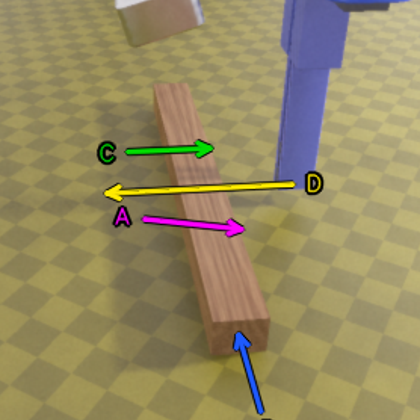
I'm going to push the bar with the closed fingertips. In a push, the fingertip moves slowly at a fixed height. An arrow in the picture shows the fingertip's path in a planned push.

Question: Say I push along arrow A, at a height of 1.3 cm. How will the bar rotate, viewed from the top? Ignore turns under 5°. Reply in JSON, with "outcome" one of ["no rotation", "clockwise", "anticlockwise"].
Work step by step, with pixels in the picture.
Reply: The push goes from (144, 219) to (241, 229).
In the picture, it goes mostly right.
The center of mass is at (195, 184). Projected to the push's height, it's at (196, 179).
The push's line passes below the center of mass.
Pushing right, below the center of mass, turns it counterclockwise.
Answer: {"outcome": "anticlockwise"}
